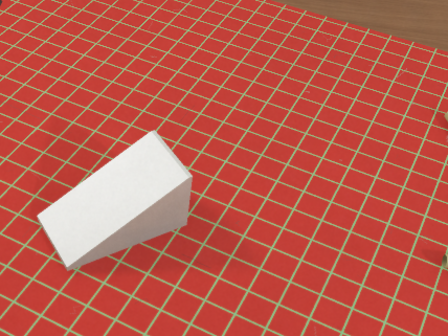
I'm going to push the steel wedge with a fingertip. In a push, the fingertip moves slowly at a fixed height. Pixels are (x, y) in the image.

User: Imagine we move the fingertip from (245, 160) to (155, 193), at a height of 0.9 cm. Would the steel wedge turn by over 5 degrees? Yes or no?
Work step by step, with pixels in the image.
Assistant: In the image, it goes mostly left.
The center of mass is at (128, 200).
The push's line passes through the center of mass.
Pushing left, through the center of mass, slides it with almost no turn.
Answer: No
